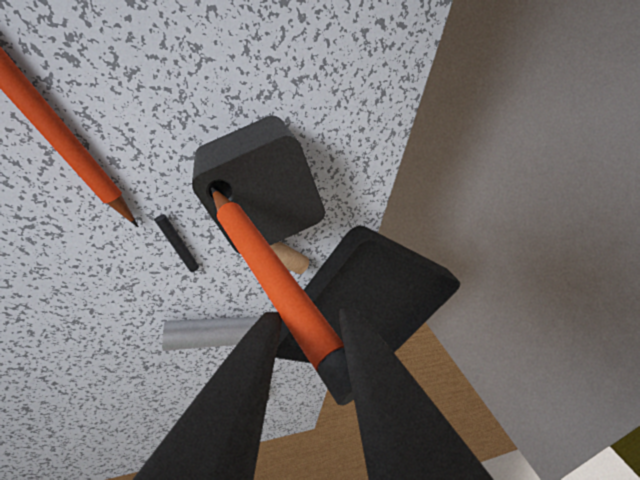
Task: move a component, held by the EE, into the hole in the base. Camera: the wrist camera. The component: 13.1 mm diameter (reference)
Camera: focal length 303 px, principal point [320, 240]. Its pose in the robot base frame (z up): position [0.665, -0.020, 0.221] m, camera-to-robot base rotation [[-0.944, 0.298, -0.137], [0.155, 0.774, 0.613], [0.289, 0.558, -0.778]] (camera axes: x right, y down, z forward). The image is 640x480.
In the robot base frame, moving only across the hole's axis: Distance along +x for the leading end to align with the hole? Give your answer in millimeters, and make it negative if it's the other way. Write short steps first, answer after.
Move right ≈ 4.5 mm, along [-0.95, 0.30, 0.00]
Move to the far side ≈ 3.2 mm, along [0.30, 0.95, 0.00]
x: 4.5 × -0.95 + 3.2 × 0.3 = -3.3 mm
Answer: -3.3
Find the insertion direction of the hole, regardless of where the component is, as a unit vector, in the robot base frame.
[0.00, 0.00, -1.00]
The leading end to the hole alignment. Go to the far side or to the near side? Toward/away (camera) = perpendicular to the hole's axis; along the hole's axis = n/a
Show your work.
Leading end at [212, 188], hole at [220, 192]
Gap along the axis ≈ 2.3 mm
Pushed straight in, it lands at [212, 187]
Its miss has a component of 5.0 px to the near side
Scale that way ≈ 1.57 px/mm
Offset = 5.0 / 1.57 = 3.2 mm
Answer: far side
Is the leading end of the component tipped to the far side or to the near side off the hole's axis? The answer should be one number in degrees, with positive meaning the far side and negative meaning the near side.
-6
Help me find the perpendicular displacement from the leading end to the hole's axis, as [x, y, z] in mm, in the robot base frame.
[-3.3, 4.4, 0.0]
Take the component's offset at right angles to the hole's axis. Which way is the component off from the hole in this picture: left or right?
left
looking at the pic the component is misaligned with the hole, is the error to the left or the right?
to the left
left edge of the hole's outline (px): [208, 192]
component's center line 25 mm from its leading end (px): [228, 211]
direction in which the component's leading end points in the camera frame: [-0.55, -0.59, 0.59]
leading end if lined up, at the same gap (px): [220, 193]
